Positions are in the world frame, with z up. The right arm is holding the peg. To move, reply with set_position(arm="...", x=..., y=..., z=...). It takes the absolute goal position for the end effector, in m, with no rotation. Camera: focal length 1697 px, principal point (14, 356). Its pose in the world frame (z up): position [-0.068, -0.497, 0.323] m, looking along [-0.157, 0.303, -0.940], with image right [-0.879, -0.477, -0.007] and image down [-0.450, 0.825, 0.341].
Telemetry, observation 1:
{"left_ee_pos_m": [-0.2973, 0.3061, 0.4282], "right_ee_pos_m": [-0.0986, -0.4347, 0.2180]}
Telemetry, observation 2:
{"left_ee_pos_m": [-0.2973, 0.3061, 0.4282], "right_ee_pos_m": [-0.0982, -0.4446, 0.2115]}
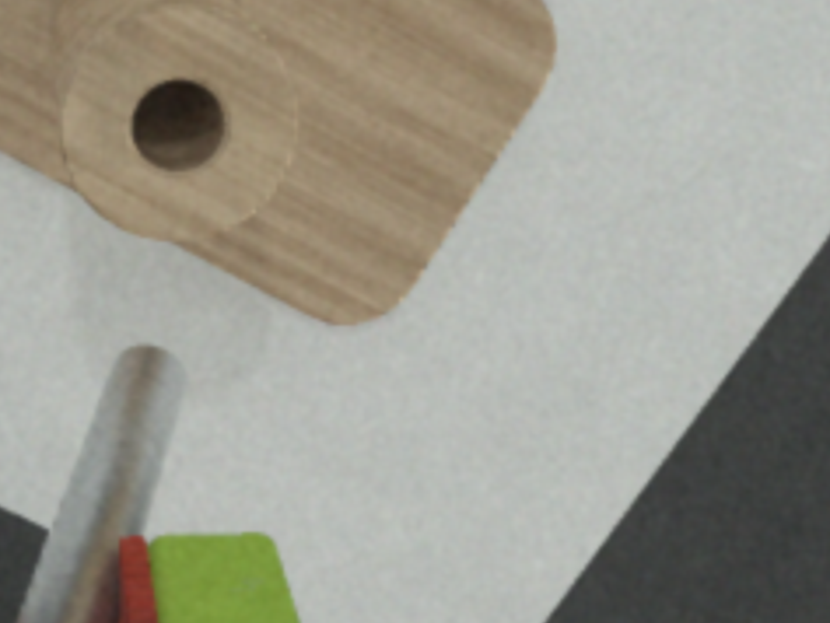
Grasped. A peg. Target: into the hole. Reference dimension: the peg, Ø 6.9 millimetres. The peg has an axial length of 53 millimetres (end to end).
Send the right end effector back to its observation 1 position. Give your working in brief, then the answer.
Now at [-0.0982, -0.4446, 0.2115]
Move by [-0.0004, 0.0099, 0.0065]
x: -0.0982 - 0.0004 = -0.0986
y: -0.4446 + 0.0099 = -0.4347
z: 0.2115 + 0.0065 = 0.2180
So: set_position(arm="right", x=-0.0986, y=-0.4347, z=0.2180)
